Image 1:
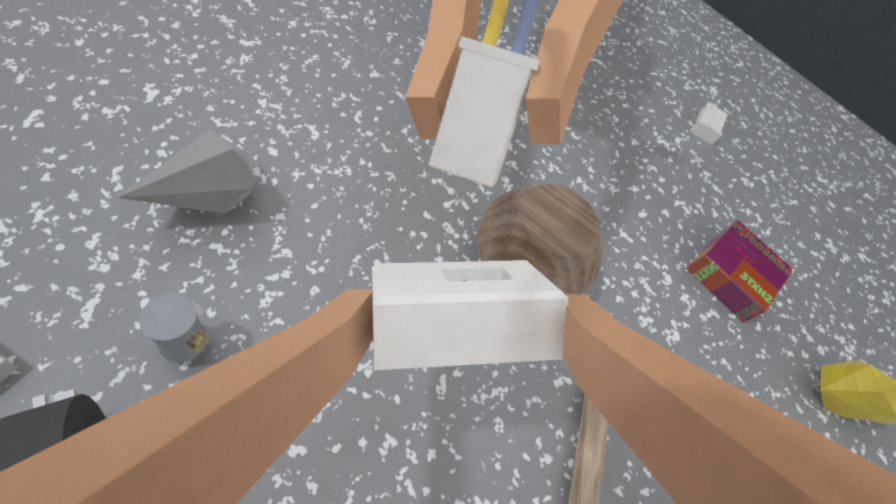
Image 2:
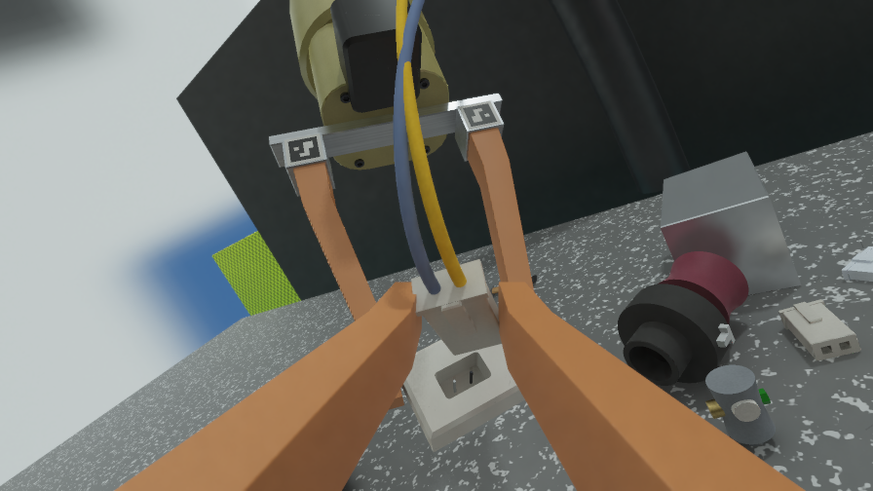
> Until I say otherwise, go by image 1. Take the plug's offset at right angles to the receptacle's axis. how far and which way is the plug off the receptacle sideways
4.2 mm left
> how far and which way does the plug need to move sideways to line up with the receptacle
4.2 mm right
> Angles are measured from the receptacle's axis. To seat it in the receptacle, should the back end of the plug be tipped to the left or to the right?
left
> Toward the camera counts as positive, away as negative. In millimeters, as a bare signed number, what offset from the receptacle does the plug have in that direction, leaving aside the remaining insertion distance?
0.7
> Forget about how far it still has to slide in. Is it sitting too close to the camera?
Yes
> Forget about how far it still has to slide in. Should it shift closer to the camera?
No
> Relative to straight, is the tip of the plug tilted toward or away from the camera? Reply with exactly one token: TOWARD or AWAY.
AWAY
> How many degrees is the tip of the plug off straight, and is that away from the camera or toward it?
3.1°, away from the camera
